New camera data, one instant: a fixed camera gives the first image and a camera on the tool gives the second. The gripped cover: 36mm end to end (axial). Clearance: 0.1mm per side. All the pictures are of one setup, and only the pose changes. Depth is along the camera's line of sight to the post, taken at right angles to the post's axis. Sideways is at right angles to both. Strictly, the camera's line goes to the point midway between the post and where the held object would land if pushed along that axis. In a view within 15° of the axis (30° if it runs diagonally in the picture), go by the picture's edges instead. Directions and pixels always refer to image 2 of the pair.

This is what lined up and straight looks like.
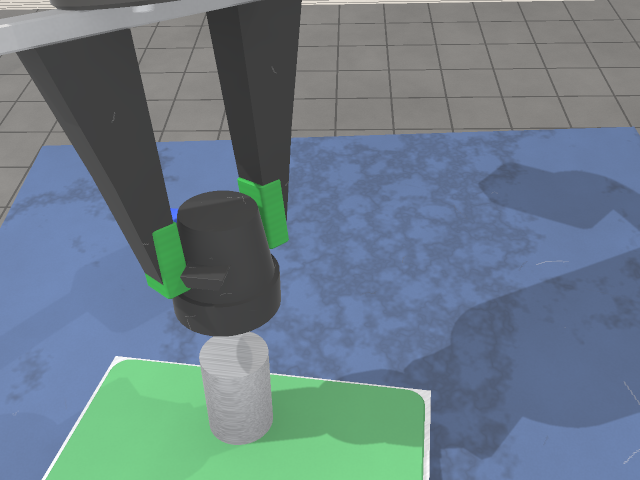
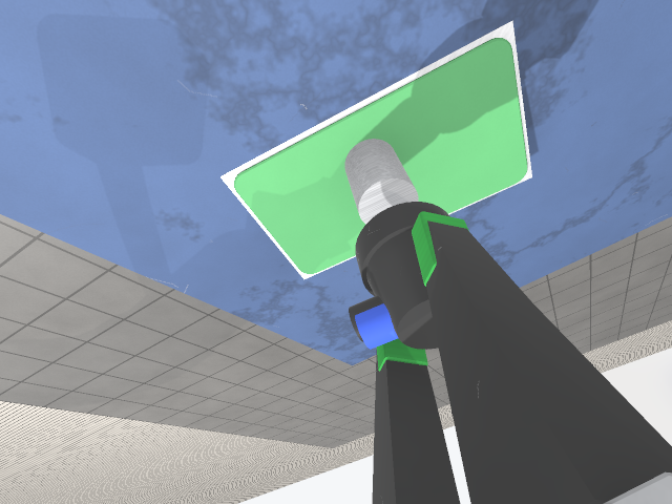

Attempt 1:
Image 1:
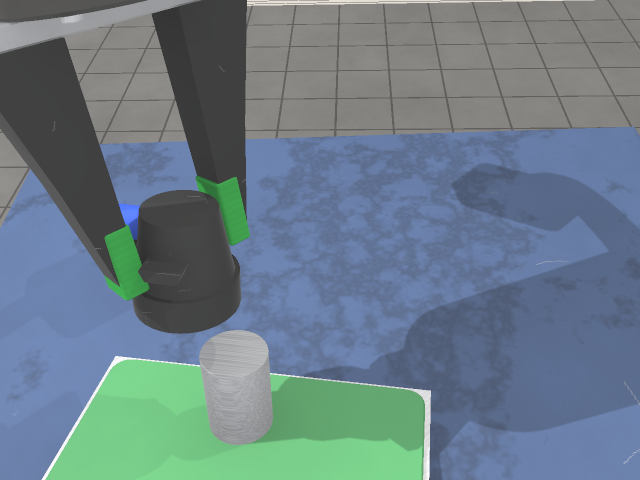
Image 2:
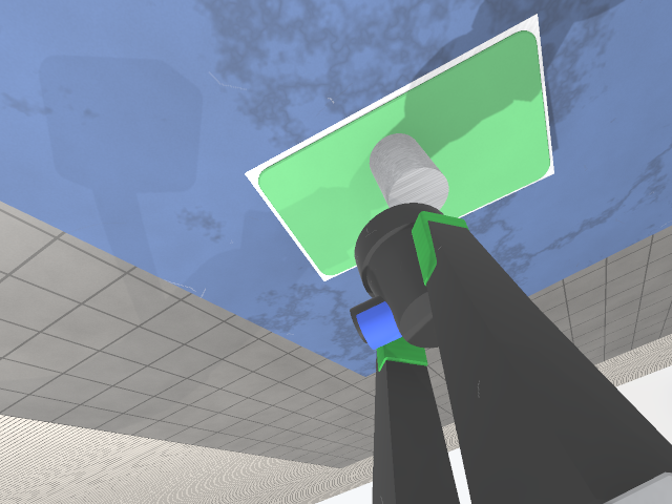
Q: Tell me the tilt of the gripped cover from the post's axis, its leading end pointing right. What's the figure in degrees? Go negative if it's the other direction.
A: -2
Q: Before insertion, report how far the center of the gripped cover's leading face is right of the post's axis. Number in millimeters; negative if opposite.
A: -14
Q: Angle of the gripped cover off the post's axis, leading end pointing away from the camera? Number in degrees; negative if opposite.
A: 2
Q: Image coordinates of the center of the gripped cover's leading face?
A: [403, 247]
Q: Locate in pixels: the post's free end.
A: [418, 196]

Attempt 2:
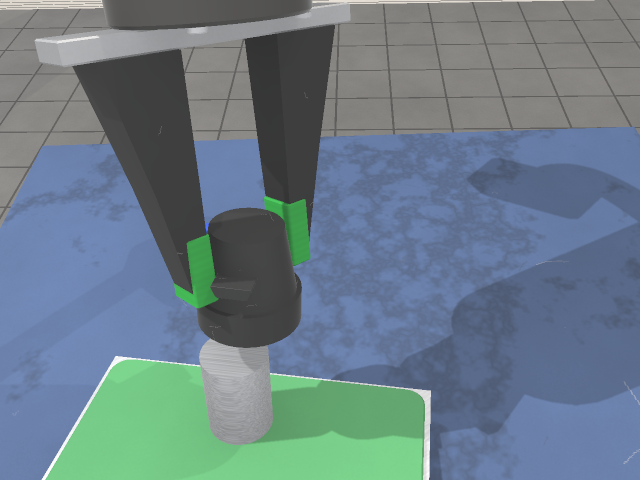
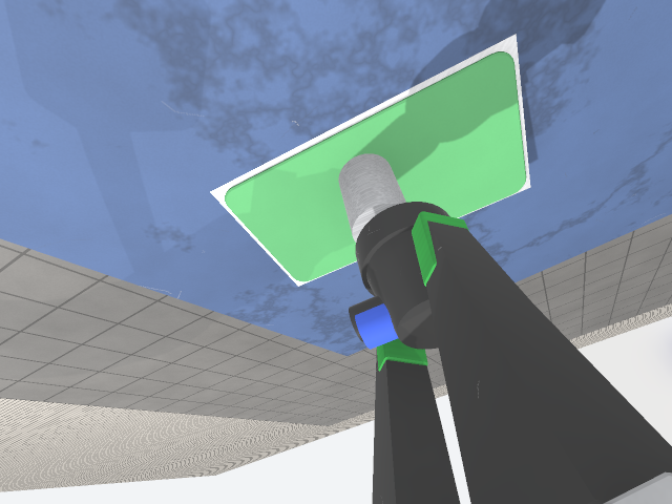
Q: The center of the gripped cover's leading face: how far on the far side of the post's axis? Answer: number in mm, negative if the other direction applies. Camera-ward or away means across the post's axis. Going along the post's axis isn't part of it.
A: -4
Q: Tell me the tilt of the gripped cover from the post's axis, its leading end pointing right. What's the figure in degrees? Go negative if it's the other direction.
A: -1
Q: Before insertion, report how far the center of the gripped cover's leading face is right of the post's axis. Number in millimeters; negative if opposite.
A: 6
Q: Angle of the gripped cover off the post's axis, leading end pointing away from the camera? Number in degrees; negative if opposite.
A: 4
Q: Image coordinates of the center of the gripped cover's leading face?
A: [404, 243]
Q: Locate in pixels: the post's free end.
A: [382, 228]

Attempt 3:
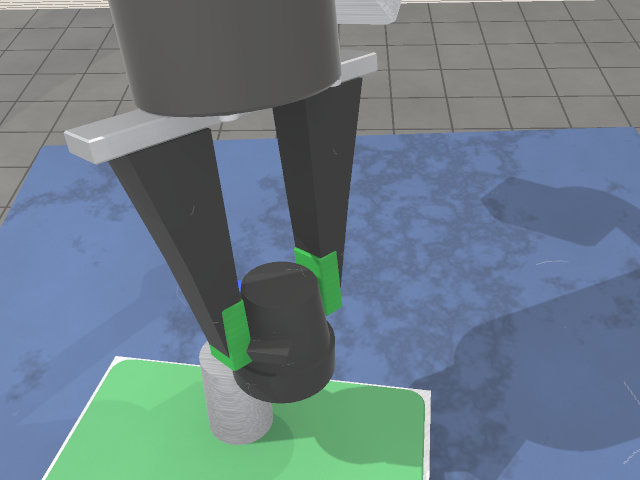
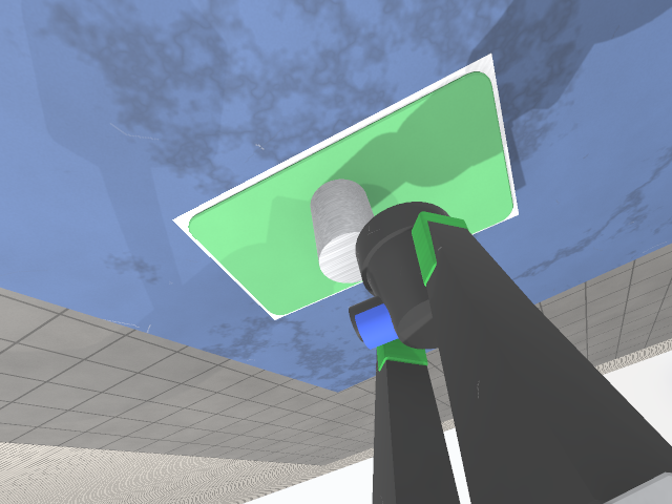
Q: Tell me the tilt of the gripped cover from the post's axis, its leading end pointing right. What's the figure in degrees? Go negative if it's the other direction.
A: 0
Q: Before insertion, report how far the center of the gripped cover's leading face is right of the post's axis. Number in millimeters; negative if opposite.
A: 19
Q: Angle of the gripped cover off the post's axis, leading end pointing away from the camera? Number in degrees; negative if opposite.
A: 0
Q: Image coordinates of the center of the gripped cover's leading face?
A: [404, 243]
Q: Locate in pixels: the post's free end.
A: [353, 259]

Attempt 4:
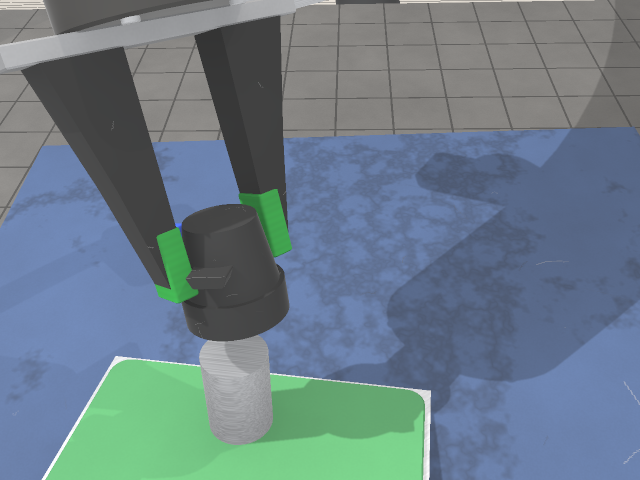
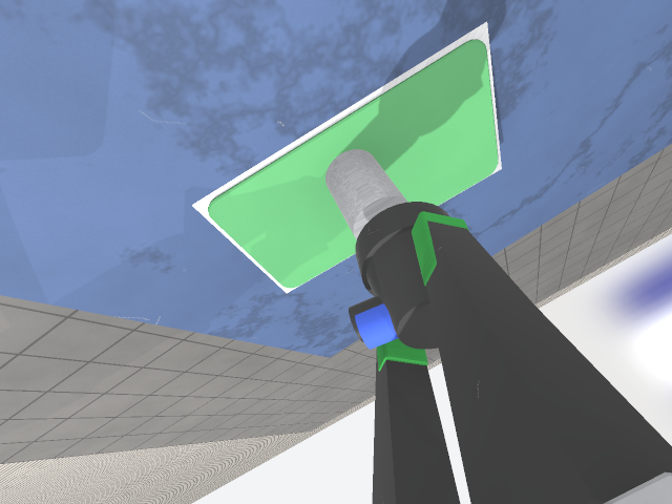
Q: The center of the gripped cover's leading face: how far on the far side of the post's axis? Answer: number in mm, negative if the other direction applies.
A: -3
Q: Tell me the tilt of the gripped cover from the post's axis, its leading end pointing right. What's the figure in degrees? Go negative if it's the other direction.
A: 7
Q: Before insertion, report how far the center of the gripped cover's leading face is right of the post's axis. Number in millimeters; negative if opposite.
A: 2
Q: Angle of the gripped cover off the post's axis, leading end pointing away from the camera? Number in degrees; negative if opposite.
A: 9
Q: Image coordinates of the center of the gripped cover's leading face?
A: [404, 243]
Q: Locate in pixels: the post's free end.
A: [382, 222]

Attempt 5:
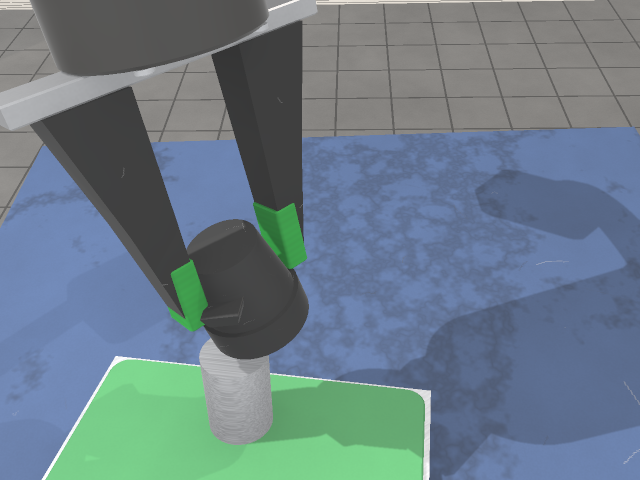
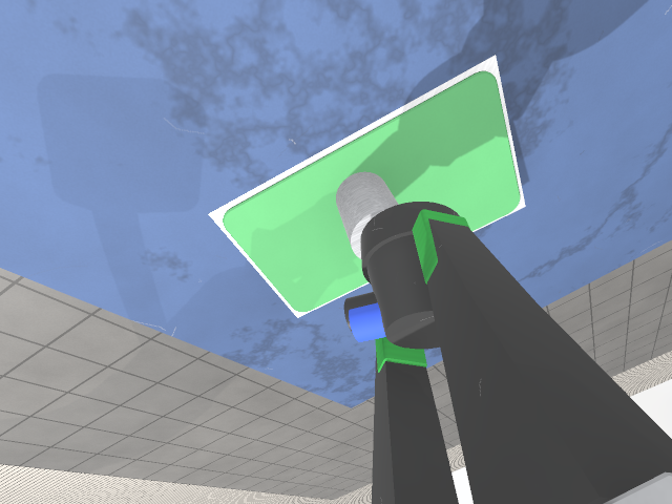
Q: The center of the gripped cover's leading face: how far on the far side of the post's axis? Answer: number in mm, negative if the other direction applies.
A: -4
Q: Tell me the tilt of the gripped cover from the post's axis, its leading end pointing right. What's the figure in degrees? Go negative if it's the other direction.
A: 15
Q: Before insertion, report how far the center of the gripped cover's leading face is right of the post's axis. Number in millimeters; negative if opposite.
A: 10
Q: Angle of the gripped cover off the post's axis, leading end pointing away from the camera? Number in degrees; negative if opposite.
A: -10
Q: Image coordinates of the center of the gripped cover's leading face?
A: [411, 237]
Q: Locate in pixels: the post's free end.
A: [381, 237]
